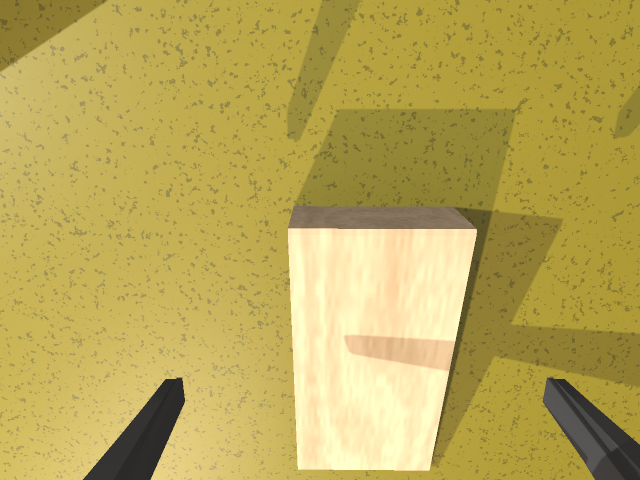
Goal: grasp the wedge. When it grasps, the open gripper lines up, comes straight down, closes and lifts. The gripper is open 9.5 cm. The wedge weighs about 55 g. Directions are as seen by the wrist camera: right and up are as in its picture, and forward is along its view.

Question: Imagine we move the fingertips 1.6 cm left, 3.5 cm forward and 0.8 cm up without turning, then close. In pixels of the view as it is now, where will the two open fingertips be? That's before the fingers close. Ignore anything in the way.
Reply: (166, 332) and (445, 332)

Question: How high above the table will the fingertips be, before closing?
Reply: 1.6 cm

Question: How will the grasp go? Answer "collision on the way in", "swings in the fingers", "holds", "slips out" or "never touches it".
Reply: collision on the way in

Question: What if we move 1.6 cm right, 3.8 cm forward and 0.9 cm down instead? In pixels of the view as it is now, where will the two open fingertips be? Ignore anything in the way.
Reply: (263, 380) and (537, 380)

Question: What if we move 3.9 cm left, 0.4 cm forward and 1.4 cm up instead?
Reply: (47, 331) and (393, 331)
